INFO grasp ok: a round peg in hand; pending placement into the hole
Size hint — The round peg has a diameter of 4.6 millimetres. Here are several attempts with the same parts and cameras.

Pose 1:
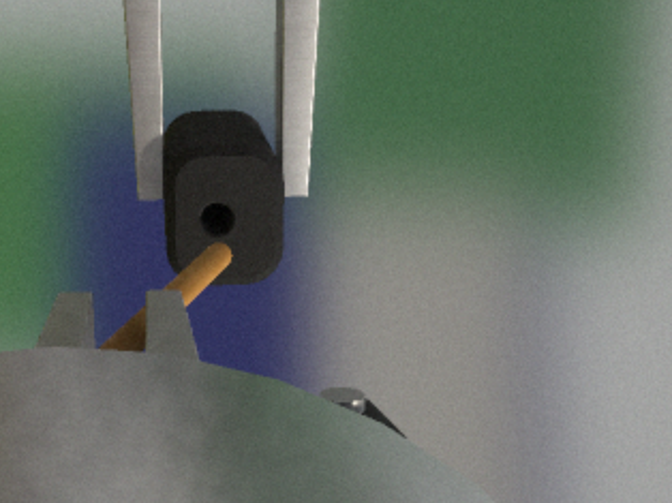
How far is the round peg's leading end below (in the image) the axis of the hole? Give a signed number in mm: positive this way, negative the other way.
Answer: +4.2
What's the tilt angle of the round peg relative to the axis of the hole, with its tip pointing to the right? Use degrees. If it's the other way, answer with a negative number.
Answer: +19.1
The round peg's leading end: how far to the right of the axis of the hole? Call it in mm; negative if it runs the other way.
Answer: +0.1
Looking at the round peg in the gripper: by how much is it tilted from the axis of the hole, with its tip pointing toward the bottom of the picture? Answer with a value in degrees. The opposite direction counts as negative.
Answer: -0.6
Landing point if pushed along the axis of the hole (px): [216, 241]

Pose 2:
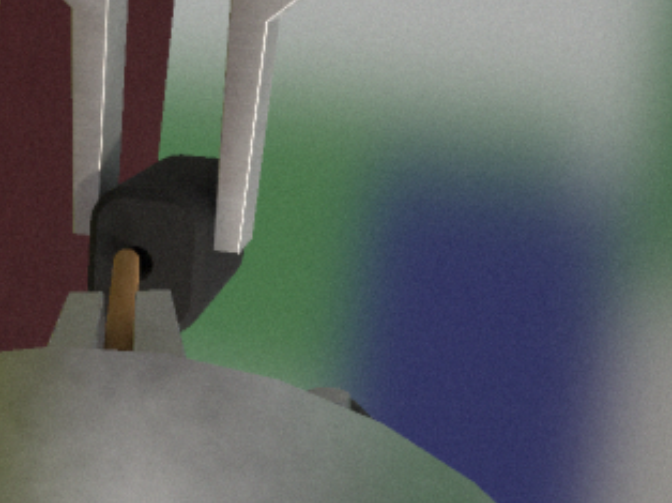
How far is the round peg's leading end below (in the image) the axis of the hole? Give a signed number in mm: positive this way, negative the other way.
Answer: -0.4
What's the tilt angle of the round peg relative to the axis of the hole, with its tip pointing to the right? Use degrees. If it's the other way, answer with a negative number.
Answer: -15.2
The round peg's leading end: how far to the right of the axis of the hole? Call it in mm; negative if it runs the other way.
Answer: -1.4
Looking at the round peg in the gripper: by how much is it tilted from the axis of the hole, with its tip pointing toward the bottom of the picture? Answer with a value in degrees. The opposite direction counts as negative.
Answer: -0.5
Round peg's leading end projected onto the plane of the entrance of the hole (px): [127, 260]

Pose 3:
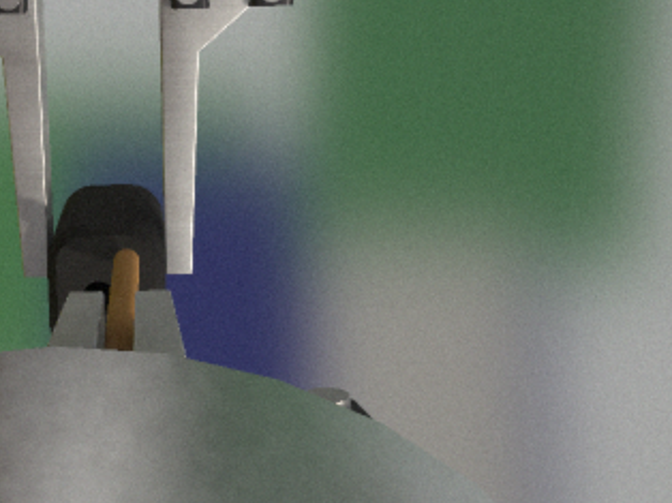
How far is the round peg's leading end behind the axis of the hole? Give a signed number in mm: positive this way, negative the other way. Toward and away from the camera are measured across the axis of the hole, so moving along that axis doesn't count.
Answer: -8.6
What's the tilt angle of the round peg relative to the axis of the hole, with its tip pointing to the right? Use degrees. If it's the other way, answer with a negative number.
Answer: 0.0
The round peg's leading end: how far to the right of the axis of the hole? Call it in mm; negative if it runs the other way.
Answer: +4.4
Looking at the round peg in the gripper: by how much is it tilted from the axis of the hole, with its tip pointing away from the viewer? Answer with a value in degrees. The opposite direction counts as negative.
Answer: 0.0
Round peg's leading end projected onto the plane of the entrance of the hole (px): [126, 256]

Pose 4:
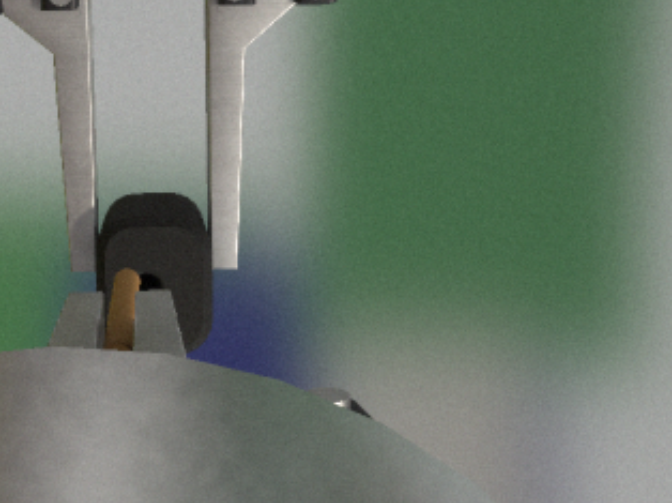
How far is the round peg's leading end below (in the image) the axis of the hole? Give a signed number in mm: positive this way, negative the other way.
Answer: -2.9
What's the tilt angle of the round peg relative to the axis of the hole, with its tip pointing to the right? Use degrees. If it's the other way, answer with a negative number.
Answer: 0.0
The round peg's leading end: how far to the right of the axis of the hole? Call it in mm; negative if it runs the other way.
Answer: -3.4
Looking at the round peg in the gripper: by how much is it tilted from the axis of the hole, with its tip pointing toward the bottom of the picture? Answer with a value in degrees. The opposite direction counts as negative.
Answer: 0.0
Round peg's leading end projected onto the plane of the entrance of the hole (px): [127, 274]

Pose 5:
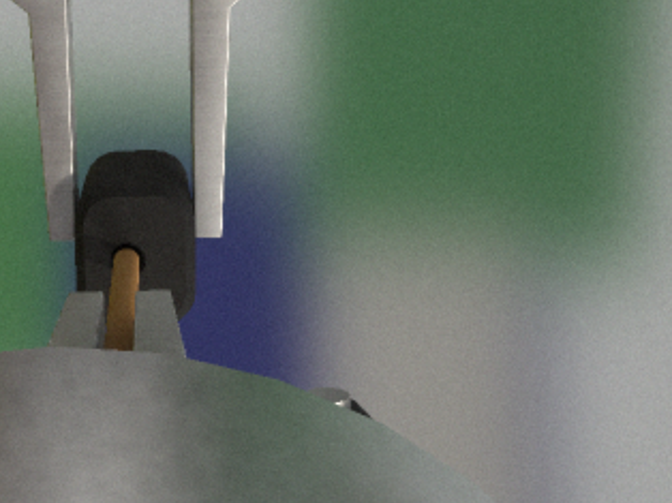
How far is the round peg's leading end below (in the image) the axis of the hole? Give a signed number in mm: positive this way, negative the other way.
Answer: 0.0
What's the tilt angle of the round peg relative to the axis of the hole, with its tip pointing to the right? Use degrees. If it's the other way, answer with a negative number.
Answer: 0.0
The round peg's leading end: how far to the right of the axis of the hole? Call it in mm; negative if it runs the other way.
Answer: 0.0
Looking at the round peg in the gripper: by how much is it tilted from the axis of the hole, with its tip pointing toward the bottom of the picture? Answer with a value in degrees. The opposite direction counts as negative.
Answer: 0.0
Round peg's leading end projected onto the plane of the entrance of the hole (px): [126, 260]

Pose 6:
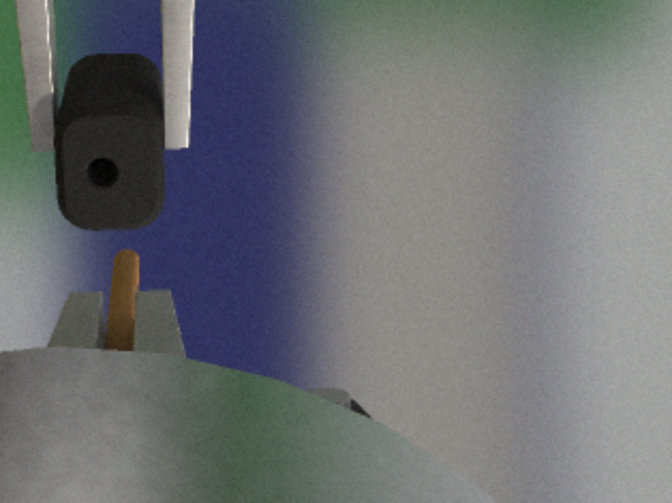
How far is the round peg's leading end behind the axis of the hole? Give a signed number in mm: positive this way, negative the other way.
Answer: +6.2
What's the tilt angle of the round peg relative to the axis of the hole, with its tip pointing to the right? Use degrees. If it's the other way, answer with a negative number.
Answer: +0.8
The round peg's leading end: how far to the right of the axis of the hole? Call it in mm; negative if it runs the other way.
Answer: +6.0
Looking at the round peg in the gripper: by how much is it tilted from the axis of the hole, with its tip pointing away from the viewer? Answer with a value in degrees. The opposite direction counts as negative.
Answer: +10.0
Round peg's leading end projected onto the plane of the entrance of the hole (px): [129, 203]

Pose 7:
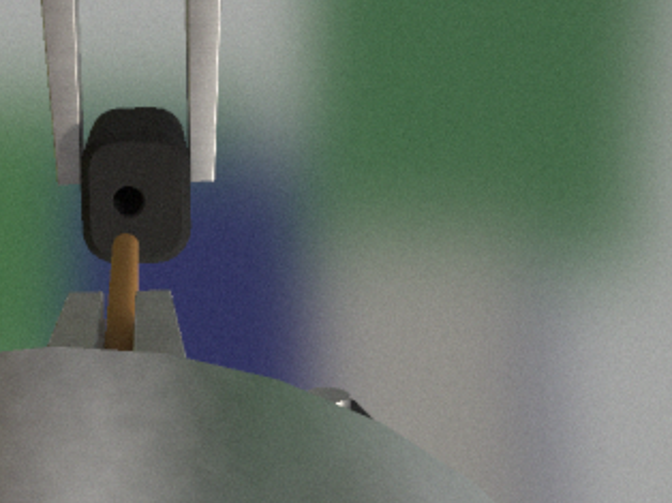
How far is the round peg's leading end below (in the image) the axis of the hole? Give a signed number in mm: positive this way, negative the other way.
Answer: +3.2
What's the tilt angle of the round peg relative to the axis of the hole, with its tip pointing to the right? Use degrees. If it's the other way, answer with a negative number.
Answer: -0.2
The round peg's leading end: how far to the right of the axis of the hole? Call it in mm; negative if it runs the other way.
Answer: 0.0
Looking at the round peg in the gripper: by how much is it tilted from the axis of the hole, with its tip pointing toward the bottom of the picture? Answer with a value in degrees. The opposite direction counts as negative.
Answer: -3.7
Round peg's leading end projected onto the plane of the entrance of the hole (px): [128, 216]

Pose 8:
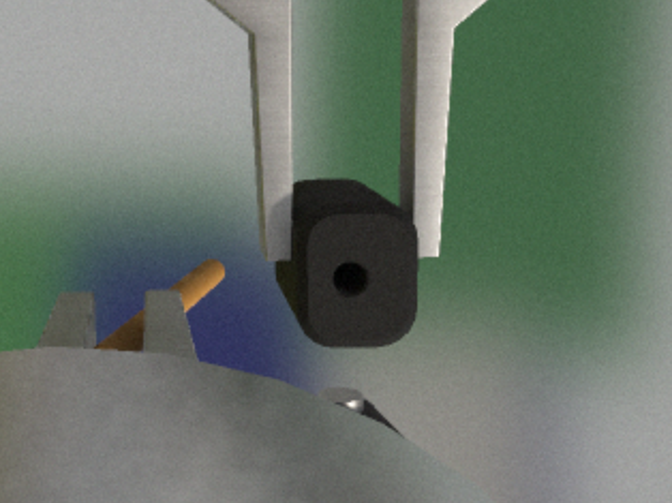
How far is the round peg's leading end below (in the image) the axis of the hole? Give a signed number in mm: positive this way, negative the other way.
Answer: -1.7
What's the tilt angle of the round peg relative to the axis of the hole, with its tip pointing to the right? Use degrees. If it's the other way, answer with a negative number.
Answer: +17.6
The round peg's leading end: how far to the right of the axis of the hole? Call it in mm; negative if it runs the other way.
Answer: -25.1
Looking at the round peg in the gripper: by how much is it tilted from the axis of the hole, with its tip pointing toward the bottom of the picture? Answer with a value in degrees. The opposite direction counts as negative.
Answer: -2.4
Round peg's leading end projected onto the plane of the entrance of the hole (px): [211, 268]
